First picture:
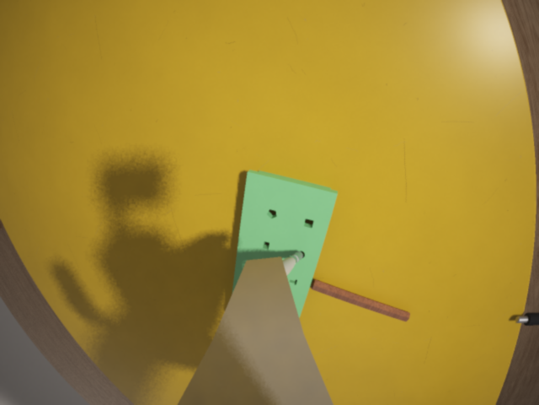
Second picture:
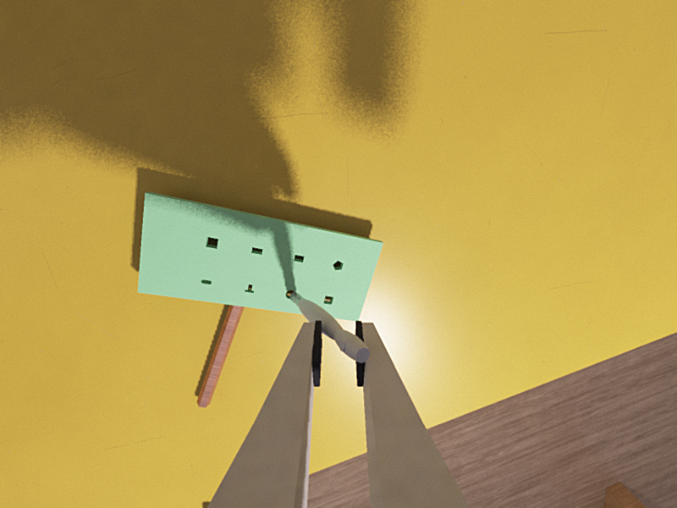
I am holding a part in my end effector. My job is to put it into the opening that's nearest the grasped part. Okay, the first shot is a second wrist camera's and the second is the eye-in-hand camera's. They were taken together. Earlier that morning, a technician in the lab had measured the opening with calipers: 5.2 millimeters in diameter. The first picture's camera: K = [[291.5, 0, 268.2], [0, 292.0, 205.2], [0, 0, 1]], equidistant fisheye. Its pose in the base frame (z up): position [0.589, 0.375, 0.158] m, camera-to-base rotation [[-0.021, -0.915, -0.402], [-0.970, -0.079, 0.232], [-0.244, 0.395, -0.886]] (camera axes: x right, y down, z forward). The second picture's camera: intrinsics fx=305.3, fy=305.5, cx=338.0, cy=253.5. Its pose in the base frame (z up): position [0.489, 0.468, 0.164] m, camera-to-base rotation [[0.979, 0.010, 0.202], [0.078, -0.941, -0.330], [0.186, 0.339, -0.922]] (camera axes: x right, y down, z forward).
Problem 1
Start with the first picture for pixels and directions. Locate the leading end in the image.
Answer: (298,255)
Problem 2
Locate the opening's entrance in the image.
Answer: (300,254)
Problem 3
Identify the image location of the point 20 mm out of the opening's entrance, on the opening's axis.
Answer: (294,275)
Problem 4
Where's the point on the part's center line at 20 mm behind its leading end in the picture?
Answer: (285,266)
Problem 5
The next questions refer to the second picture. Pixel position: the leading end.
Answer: (294,296)
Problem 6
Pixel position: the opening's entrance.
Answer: (290,294)
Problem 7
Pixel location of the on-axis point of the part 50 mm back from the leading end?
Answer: (336,332)
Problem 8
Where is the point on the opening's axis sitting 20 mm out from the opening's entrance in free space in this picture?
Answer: (292,314)
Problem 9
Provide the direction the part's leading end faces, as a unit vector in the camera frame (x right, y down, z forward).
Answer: [-0.44, -0.14, 0.89]
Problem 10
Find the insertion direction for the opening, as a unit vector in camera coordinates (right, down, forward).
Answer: [-0.19, -0.34, 0.92]
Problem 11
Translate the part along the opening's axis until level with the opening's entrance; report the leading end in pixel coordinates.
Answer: (293,293)
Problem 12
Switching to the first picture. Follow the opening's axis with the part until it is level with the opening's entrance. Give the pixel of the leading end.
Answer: (299,252)
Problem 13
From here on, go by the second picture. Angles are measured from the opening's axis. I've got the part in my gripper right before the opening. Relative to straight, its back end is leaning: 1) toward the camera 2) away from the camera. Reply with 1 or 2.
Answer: 1
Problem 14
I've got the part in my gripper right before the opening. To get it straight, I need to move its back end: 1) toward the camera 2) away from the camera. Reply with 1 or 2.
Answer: 2
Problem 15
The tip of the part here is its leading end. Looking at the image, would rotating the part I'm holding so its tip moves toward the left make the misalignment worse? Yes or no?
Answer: Yes
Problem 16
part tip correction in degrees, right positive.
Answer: 16
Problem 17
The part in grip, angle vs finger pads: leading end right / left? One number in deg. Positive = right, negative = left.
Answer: -26
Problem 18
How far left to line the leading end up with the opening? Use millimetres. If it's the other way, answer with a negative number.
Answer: +1.8
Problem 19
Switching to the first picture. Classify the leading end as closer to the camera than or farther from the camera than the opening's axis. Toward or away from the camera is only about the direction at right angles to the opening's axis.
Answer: Closer
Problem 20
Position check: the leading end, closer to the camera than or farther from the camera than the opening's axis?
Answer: Closer
